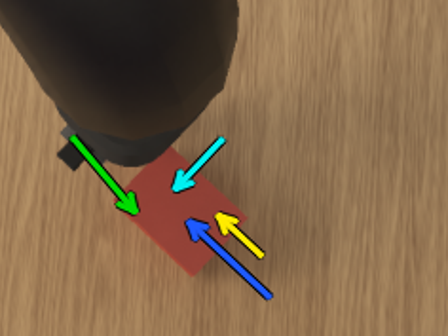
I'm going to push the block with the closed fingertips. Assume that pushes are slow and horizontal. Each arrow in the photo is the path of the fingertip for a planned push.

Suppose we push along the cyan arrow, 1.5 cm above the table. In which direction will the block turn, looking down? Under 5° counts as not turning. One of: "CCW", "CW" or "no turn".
CCW
